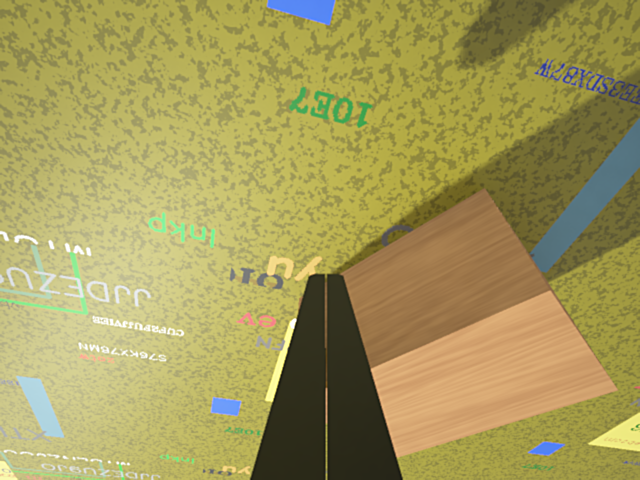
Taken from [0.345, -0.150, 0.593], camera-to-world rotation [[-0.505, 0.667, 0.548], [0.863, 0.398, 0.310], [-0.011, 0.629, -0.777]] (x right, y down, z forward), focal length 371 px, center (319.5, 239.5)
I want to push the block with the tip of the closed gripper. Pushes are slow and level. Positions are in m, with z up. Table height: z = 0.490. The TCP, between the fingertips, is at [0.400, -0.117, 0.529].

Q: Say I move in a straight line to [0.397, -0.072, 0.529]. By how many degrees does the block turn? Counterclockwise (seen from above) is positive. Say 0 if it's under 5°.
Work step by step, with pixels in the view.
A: The push goes from [326, 281] to [474, 333].
In the view, it goes mostly right.
The center of mass is at [433, 336]. Projected to the push's height, it's at [445, 381].
The push's line passes above the center of mass.
Pushing right, above the center of mass, turns it clockwise.
Answer: -19

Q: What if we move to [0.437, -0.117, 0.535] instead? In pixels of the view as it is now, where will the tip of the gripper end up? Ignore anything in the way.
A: [260, 373]

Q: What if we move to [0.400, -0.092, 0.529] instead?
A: [407, 316]

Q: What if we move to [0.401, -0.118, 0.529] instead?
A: [323, 282]

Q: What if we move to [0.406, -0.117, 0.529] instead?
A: [314, 295]
